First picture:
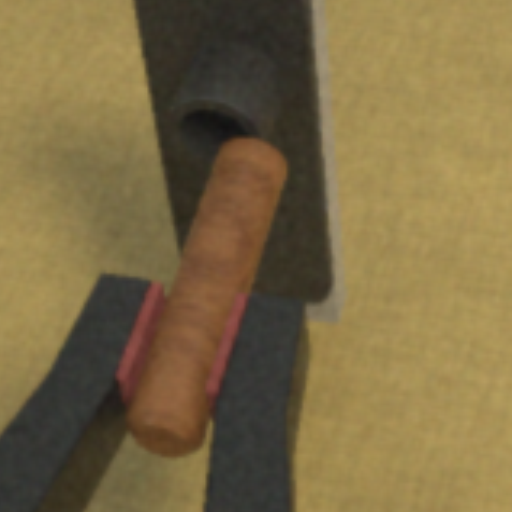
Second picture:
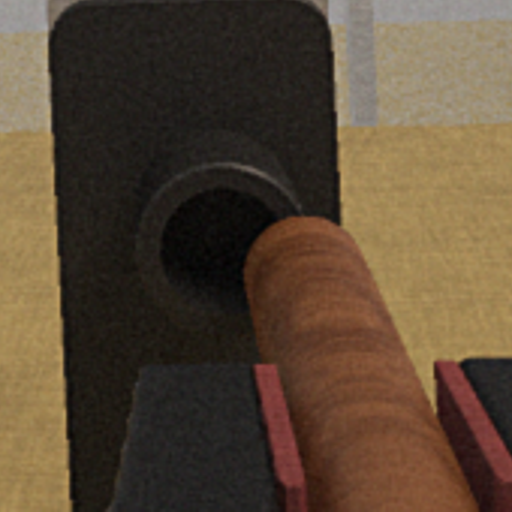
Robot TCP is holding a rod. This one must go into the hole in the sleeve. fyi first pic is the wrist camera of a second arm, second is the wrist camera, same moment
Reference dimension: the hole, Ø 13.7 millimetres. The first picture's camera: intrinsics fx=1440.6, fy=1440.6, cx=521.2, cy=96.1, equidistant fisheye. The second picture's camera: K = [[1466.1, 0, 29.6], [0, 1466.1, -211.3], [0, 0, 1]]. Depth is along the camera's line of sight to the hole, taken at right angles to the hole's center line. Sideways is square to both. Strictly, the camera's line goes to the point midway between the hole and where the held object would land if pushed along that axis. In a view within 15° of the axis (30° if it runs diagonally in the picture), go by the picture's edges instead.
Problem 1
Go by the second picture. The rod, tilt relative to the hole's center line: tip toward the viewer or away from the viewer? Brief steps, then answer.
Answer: Tip at (303, 269)
30 mm back along its center line: (346, 399)
If it were straight, that would be at (345, 384)
The difference has a component of 15.9 px away from the viewer
At about 11.8 px/mm, that's 15.9 / 11.8 = 1.3 mm
Its rear end leans asin(1.3 / 30) = 2° that way, so its tip points toward the viewer
Answer: Toward
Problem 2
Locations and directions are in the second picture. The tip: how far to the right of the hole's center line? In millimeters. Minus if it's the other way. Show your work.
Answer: Tip at (303, 269), hole at (223, 251)
Gap along the axis ≈ 2.1 mm
Pushed straight in, it lands at (301, 263)
Its miss has a component of 71.0 px to the right
Scale that way ≈ 9.32 px/mm
Offset = 71.0 / 9.32 = 7.6 mm
Answer: +7.6
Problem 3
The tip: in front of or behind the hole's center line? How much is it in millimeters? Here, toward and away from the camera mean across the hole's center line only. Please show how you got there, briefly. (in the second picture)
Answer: The second picture: tip at (303, 269), hole at (223, 251)
The first picture: tip at (254, 156), hole at (214, 137)
Let g be the gap along the axis, d the offset away from the second picture's camera, and s the offset to the right in the second picture
s ≈ 7.6 mm
In the second picture it looks 3.3 mm out along the axis: 0.3 g + 0.95 d - 0.07 s = 3.3
In the first picture it looks 0.4 mm out along the axis: 0.73 g + 0.56 d - 0.4 s = 0.4
Solving: g = 2.1 mm, d = 3.4 mm
Answer: 3.4 mm behind
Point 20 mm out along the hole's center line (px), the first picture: (183, 214)
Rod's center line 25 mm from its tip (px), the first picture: (219, 260)
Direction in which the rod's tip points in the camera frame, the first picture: [0.12, -0.69, 0.72]
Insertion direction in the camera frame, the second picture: [0.07, 0.00, 1.00]
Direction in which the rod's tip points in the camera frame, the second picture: [0.06, -0.04, 1.00]
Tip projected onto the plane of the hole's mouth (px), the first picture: (257, 148)
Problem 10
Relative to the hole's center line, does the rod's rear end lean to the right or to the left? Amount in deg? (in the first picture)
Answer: 1° right
